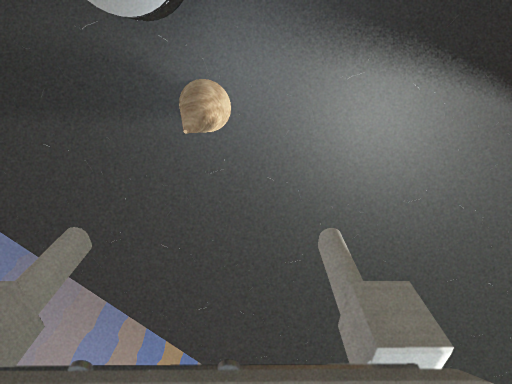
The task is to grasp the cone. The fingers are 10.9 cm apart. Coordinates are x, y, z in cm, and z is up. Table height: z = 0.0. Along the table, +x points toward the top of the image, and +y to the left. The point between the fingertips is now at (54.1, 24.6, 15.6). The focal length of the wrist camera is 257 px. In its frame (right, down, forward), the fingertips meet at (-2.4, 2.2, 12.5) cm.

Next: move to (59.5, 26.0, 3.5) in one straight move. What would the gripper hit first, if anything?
Nothing

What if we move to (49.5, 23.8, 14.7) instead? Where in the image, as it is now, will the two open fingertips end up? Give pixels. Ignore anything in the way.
(138, 287) and (319, 287)

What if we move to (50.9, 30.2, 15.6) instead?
(6, 285) and (209, 285)

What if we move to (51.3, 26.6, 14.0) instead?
(87, 257) and (272, 258)

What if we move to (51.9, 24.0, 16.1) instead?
(111, 277) and (326, 277)

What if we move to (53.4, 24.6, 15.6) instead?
(96, 248) and (316, 249)

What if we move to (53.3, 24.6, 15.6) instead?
(96, 249) and (316, 250)

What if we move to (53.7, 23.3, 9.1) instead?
(161, 182) and (314, 183)

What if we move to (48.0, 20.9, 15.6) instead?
(186, 317) and (367, 316)
